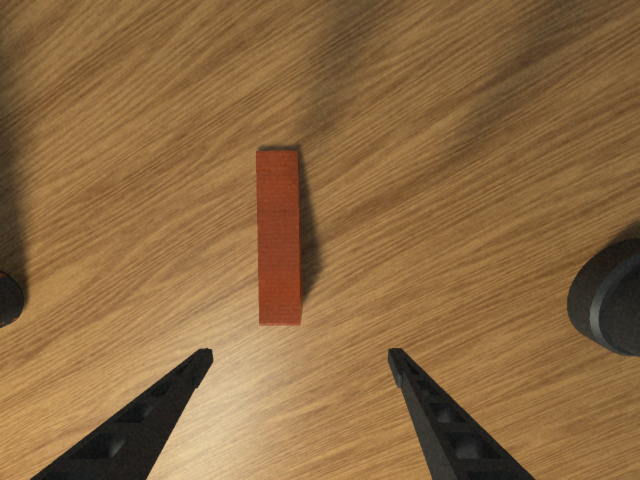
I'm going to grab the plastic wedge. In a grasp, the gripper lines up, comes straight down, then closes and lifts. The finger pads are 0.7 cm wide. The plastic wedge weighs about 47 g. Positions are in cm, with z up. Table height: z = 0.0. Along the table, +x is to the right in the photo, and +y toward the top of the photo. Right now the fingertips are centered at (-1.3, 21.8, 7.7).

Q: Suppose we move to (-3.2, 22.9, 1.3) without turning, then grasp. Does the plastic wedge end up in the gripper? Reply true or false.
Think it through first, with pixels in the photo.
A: Open fingertips: (223, 280) and (338, 279)
Their height above the table: 1.3 cm
Way in: clear.
The fingers overlap it by 0.9 cm from their tips.
Width at the pads: 2.8 cm
Once gripped, the pads press on it head-on.
Weight: about 47 g
Center of mass: (280, 258), 1.5 cm horizontally from the middle of where it's gripped
The pads can hold that.
Answer: true

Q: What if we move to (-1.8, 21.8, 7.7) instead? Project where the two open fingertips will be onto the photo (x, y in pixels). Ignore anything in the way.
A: (202, 354) and (376, 354)

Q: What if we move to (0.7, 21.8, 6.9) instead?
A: (258, 344) and (422, 343)

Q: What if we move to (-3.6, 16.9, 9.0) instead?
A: (162, 462) and (339, 462)

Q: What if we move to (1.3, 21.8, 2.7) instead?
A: (283, 303) and (406, 303)
